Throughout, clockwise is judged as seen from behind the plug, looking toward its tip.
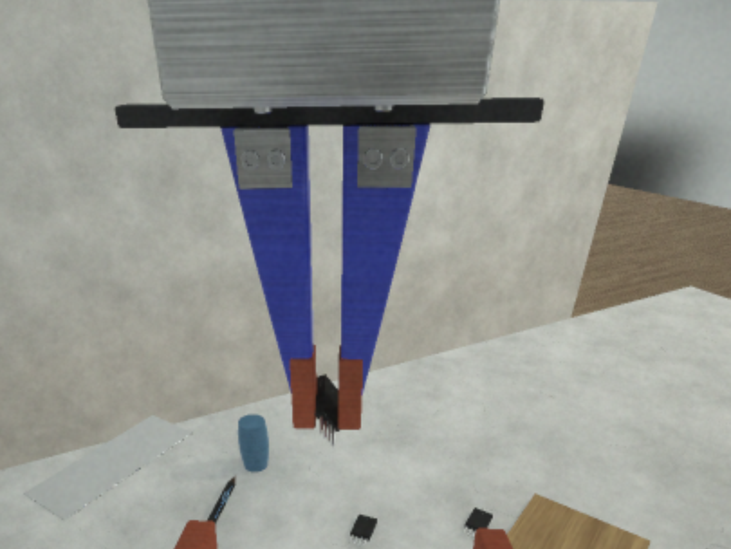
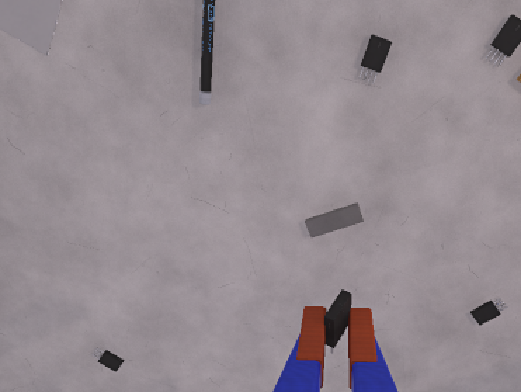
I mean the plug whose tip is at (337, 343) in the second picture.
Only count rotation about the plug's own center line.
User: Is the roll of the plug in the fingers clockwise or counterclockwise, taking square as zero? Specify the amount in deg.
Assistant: clockwise, 27.5 degrees
